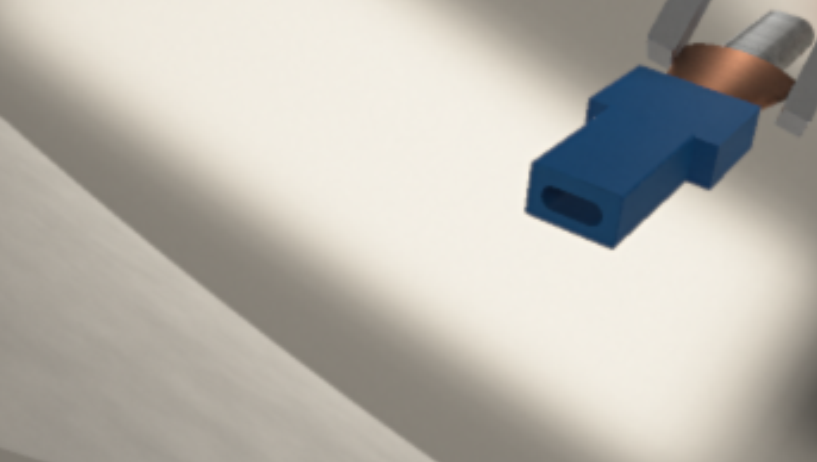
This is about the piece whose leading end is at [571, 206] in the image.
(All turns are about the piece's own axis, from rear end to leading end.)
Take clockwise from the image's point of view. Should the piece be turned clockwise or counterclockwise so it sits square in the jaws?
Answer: Clockwise

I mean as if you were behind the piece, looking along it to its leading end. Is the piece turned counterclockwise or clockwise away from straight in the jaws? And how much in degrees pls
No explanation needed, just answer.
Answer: 13 degrees clockwise

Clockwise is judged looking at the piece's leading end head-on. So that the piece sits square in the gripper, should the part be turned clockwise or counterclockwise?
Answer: Clockwise
